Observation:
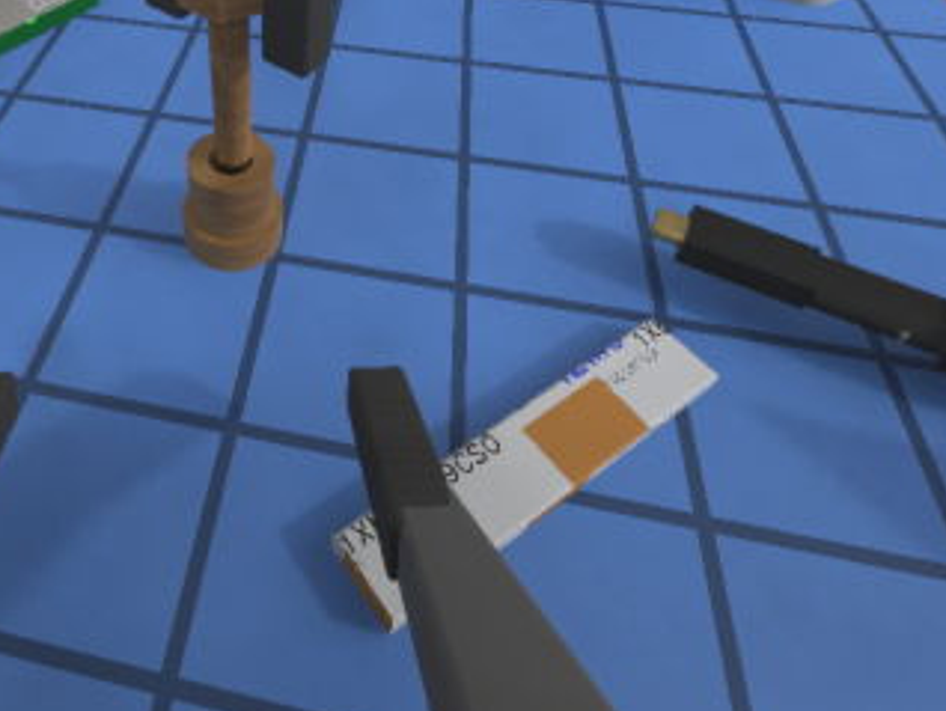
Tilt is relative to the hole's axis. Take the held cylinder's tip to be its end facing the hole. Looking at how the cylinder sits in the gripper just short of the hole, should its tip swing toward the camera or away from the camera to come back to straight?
Its tip should swing 2° toward the camera.
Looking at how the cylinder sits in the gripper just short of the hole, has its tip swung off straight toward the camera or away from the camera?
Its tip has swung 2° away from the camera.
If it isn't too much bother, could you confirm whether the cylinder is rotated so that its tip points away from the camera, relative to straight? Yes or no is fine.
Yes
